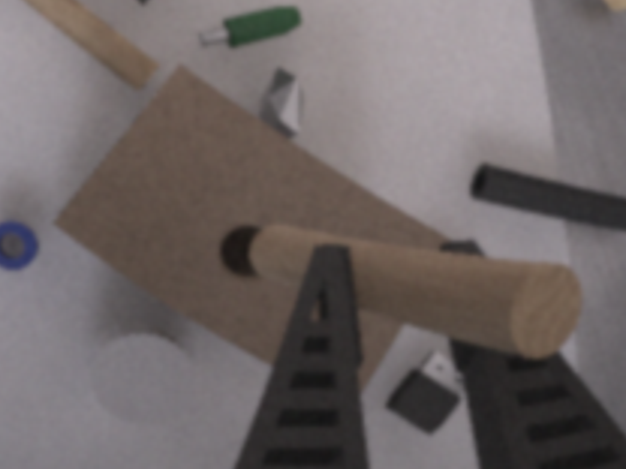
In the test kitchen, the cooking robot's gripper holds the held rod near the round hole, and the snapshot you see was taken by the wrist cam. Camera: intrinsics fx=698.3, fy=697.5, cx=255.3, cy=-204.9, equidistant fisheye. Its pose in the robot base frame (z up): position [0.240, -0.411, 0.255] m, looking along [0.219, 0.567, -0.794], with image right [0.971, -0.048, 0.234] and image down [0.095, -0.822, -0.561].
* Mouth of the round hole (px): [248, 251]
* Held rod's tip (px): [277, 251]
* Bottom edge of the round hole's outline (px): [248, 277]
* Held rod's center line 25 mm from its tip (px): [330, 266]
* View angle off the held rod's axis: 25 deg
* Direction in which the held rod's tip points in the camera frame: [-0.38, 0.45, 0.81]

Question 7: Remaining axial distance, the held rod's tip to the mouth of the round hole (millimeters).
Hard to tell from nearly end-on: about 21 to 41 mm. A side view would help.
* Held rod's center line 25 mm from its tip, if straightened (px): [311, 255]
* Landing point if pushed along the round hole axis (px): [248, 247]

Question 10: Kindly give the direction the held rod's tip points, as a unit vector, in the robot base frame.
[-0.15, 0.11, -0.98]

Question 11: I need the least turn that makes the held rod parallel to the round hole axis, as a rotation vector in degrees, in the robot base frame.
[-6, -9, 0]

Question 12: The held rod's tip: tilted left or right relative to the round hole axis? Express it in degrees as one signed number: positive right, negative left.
-9

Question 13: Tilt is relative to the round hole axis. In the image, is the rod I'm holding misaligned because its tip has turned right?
No

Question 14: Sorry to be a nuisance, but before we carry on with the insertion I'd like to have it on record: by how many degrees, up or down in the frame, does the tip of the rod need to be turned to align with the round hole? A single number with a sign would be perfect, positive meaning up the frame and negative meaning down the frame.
-6°

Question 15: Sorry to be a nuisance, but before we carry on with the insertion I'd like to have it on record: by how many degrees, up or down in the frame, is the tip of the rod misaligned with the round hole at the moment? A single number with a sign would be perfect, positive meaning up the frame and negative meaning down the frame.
+6°

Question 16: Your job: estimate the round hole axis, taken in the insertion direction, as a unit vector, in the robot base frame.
[0.00, 0.00, -1.00]
